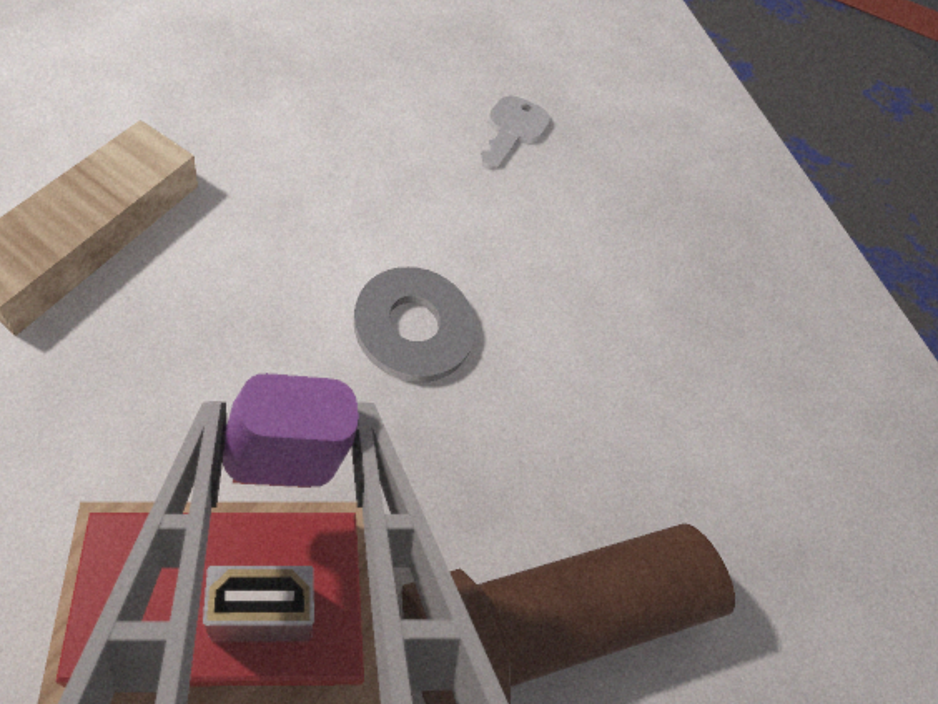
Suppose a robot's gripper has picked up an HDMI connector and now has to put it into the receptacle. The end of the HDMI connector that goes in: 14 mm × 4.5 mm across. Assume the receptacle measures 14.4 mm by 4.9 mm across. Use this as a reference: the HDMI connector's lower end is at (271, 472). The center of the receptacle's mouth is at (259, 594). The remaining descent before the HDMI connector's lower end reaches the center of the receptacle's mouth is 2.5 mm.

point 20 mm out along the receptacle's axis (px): (256, 562)
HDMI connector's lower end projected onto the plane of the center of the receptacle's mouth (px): (271, 477)
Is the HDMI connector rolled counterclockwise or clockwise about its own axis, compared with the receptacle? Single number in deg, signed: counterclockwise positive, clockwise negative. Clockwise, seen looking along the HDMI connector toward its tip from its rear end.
0.0
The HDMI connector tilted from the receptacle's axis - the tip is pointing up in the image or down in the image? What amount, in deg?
down, 0.7°
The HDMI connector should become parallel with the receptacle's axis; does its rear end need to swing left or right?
left
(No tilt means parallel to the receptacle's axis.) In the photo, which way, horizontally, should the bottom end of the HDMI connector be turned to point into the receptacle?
Right
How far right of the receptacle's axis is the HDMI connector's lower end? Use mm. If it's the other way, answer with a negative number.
1
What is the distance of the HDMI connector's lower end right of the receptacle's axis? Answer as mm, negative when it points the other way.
1
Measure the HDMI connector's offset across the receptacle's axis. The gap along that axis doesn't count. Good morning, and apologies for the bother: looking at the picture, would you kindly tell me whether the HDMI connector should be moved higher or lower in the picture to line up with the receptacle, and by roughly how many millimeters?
Lower, by 18 mm
